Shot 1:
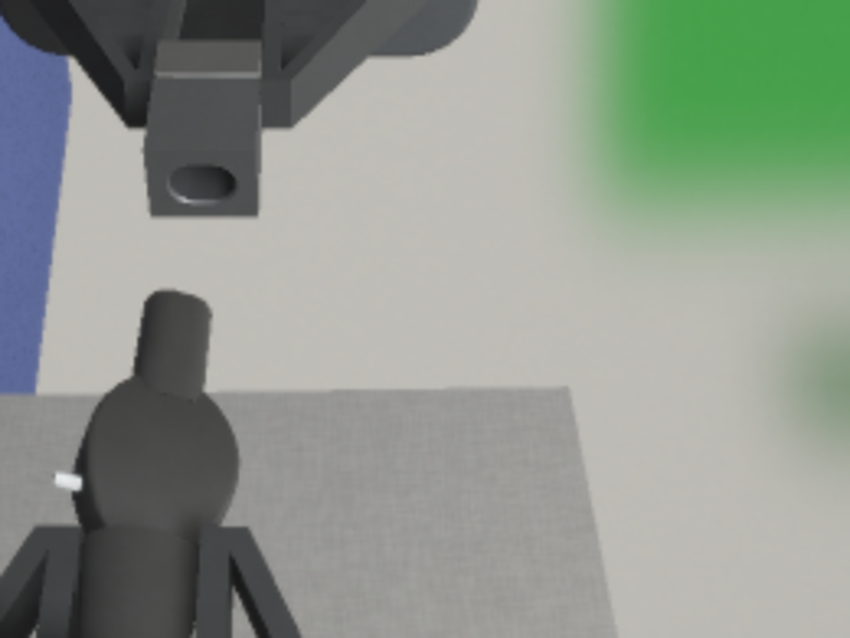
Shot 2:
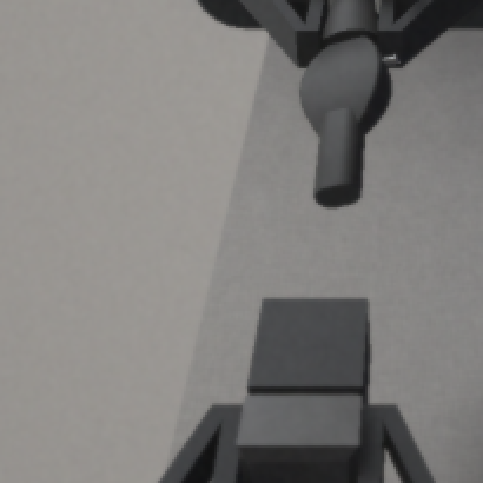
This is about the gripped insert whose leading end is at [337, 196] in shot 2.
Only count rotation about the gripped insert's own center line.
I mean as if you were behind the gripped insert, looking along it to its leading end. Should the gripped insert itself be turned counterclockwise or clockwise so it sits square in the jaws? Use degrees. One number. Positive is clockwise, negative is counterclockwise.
-19
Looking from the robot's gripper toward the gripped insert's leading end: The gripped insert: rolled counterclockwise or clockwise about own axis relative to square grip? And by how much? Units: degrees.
19° clockwise
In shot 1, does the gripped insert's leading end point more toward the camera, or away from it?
away
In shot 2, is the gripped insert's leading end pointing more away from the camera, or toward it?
toward
